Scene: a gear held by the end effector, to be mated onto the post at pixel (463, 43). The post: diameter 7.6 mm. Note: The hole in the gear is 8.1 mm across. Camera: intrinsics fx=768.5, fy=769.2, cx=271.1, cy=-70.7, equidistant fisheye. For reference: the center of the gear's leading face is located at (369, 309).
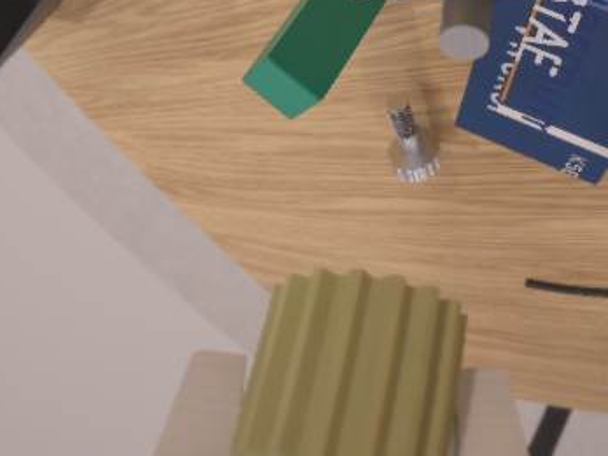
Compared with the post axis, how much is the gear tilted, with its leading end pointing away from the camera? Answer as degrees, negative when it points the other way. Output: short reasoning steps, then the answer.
If it were straight, the gear would be seen about 68° from end-on
It's seen about 68° from end-on
Its tail end leans 68 - 68 = 0°
=> 0
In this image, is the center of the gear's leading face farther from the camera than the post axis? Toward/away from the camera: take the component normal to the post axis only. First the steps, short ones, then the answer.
Leading end at (369, 309), post at (463, 43)
Gap along the axis ≈ 38.2 mm
Pushed straight on, it lands at (409, 89)
Its miss has a component of 51.8 px farther from the camera
Scale that way ≈ 4.22 px/mm
Offset = 51.8 / 4.22 = 12.3 mm
=> yes
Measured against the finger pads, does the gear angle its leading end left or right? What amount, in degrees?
8 degrees right
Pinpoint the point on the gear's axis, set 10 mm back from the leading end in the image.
(355, 379)
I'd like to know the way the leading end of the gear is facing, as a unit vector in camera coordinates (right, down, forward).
[0.23, -0.64, 0.73]
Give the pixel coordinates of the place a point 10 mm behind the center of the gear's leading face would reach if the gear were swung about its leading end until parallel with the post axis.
(354, 378)
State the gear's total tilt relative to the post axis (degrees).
1
